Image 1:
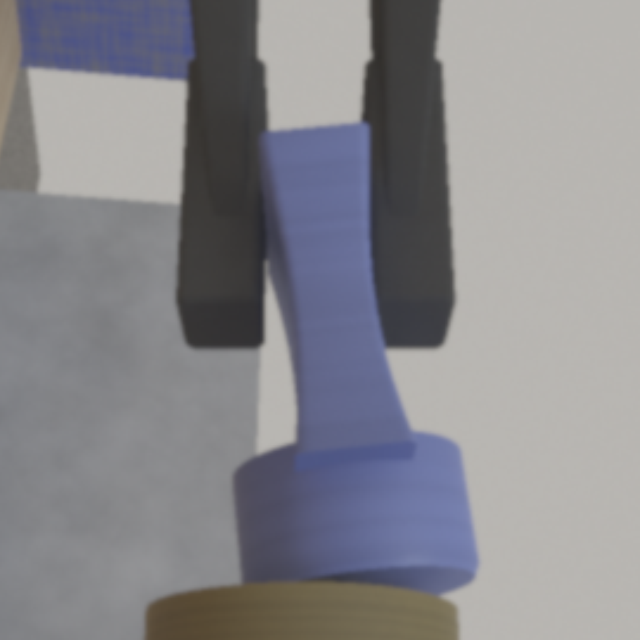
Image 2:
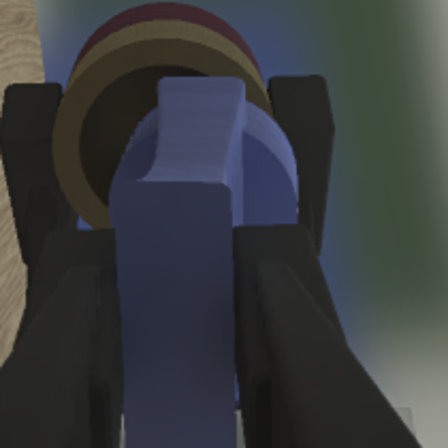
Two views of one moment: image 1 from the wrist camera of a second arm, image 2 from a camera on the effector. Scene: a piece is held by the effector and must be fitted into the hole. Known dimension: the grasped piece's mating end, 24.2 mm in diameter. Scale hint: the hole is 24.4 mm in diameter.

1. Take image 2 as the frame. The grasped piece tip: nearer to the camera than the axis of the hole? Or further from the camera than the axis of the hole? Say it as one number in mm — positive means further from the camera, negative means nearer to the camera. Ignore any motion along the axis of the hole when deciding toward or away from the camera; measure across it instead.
+3.1
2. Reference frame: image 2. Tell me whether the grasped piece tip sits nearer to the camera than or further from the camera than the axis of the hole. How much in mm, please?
Further, 3.1 mm
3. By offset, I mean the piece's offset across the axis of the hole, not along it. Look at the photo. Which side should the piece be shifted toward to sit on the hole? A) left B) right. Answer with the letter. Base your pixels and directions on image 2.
A
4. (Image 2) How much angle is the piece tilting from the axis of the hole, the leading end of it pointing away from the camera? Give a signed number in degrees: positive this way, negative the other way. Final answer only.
-0.5
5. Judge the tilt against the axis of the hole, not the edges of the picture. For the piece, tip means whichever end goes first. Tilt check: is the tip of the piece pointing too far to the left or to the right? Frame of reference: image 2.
right
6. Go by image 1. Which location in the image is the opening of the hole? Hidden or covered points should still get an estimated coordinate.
(302, 613)
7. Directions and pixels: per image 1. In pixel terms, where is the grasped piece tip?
(362, 592)
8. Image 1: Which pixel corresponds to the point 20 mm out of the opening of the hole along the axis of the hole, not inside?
(302, 429)
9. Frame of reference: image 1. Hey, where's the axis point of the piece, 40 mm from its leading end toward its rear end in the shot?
(317, 240)
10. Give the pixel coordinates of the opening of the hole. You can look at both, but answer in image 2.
(165, 148)
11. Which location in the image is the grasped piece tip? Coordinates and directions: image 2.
(209, 171)
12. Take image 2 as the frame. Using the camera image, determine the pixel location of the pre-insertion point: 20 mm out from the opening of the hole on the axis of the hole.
(164, 205)
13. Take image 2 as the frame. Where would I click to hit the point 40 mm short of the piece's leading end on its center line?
(181, 322)
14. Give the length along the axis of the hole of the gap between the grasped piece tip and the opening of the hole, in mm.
1.6 mm
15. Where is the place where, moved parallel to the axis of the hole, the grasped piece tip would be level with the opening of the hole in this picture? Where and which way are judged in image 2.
(209, 167)
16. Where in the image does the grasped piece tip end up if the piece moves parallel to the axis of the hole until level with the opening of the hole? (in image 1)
(362, 607)
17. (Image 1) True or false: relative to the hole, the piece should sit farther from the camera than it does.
True
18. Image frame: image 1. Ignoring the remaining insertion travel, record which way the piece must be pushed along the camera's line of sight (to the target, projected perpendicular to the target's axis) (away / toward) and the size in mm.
Away, 2.9 mm
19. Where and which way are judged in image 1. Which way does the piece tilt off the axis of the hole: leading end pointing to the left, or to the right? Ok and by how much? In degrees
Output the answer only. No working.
Right, 6.4°
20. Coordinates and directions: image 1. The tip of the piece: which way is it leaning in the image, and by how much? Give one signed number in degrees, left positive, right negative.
-6.4°
